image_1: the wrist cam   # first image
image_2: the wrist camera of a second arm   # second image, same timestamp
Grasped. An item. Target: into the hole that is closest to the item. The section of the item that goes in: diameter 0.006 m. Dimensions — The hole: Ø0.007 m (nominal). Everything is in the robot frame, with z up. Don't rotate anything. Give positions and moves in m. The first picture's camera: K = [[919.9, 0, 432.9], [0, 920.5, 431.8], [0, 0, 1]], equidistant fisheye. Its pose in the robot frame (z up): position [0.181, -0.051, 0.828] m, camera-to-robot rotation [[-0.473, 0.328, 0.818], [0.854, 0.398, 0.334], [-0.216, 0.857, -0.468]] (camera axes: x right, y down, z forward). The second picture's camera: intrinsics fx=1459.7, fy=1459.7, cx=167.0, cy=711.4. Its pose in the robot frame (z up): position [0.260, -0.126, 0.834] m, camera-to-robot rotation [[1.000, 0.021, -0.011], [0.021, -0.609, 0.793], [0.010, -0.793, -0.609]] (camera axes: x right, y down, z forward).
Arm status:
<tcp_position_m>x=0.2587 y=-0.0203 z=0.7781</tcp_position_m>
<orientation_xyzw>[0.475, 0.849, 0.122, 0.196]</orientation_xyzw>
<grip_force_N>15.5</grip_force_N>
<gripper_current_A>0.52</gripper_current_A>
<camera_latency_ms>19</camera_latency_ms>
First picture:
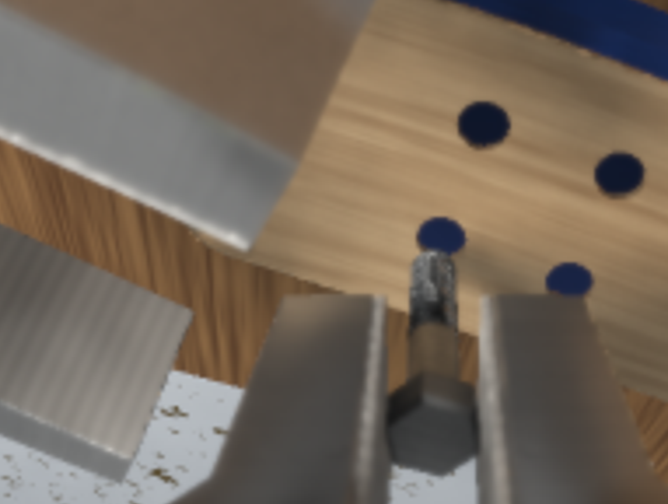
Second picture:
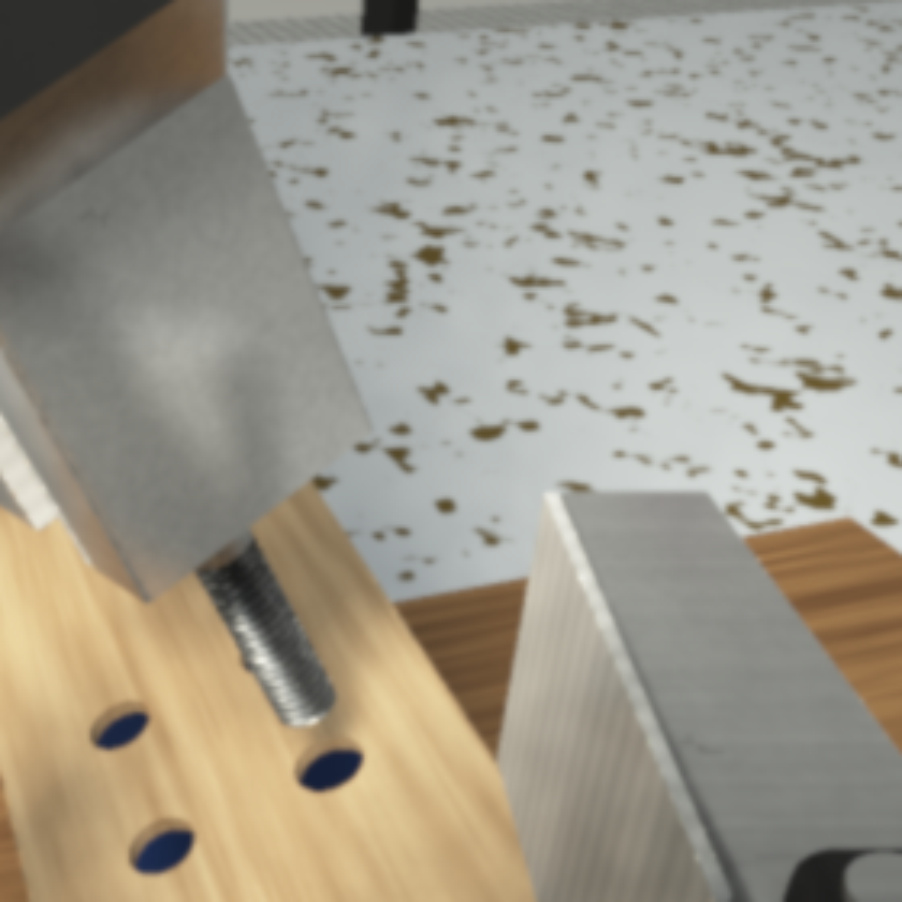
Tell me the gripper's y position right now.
-0.0203 m
